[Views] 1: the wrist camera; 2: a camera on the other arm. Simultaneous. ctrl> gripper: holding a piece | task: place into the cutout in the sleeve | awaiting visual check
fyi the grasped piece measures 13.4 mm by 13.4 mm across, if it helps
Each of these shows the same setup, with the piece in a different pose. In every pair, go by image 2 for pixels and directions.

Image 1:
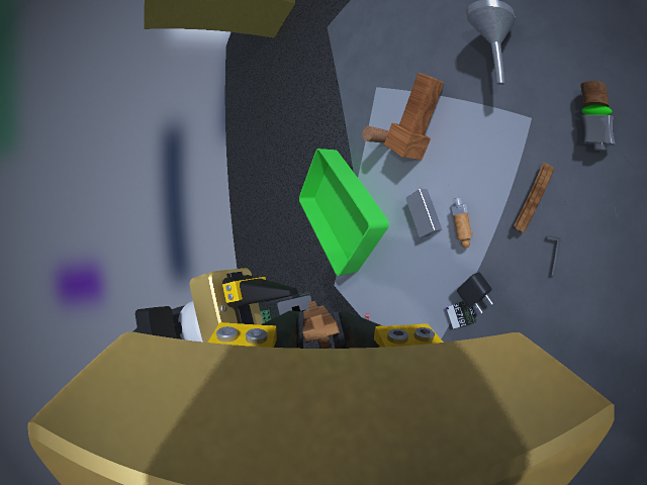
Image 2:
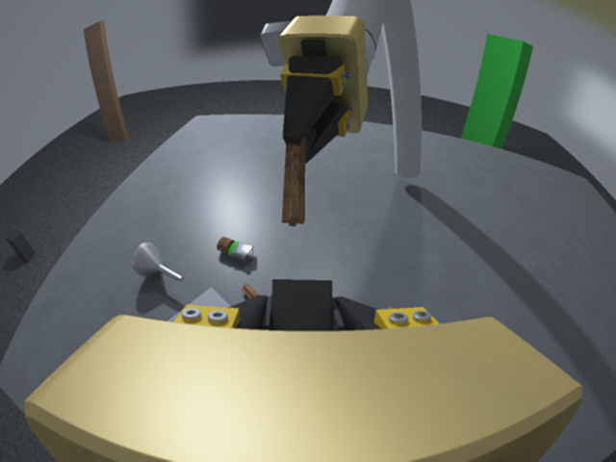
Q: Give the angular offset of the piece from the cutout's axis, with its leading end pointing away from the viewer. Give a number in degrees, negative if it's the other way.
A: 0.0

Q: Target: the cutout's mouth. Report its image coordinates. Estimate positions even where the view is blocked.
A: (301, 284)

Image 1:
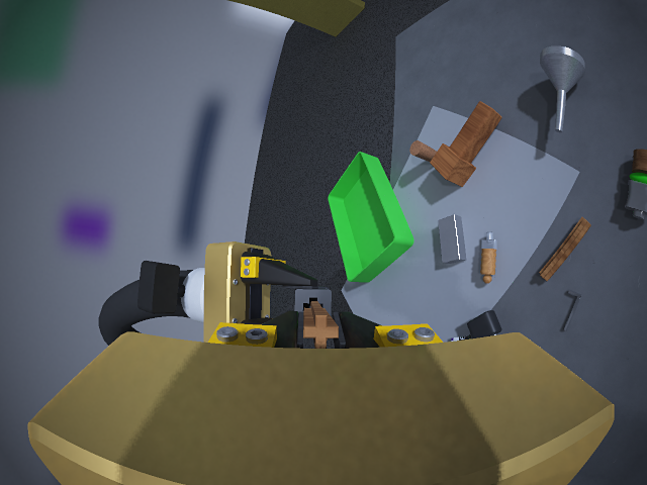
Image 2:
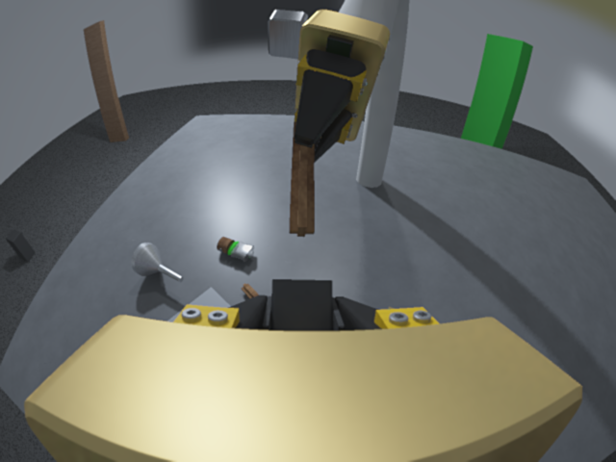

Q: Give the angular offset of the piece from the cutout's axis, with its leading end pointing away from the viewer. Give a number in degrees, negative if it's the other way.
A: 0.0

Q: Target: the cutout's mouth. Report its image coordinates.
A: (301, 284)

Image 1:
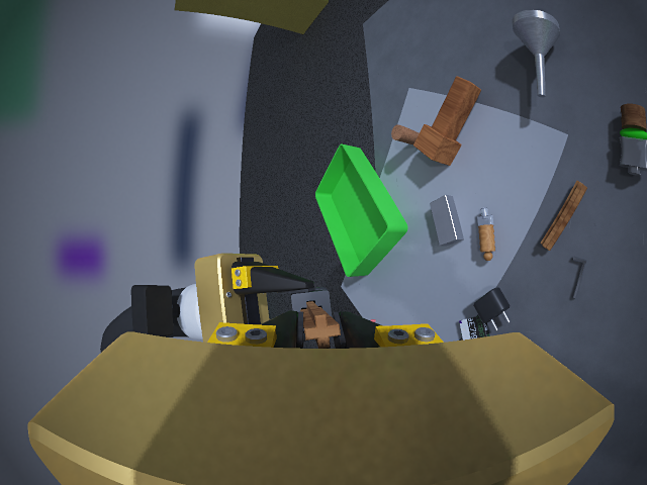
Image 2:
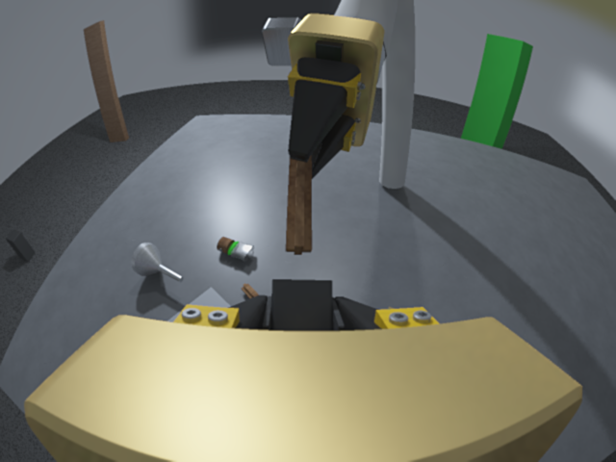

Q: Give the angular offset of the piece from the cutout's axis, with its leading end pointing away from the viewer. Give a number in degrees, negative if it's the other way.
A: -2.1

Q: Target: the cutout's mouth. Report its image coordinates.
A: (301, 284)

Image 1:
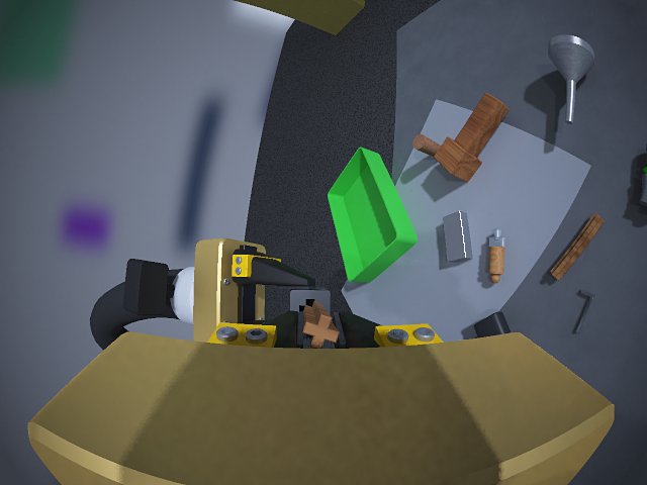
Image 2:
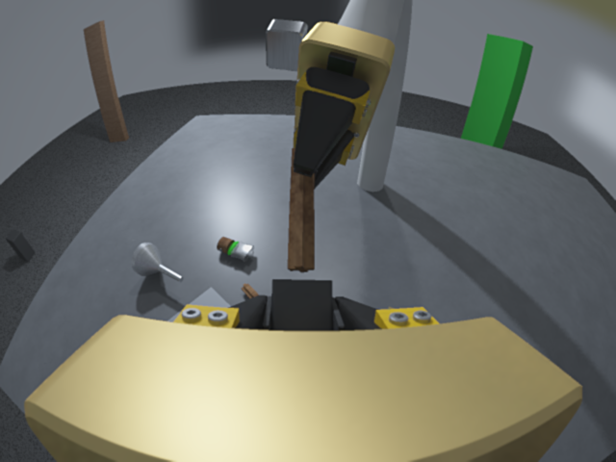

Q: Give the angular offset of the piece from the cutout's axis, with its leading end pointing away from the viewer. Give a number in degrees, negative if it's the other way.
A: 0.0

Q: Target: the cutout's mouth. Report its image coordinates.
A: (301, 284)
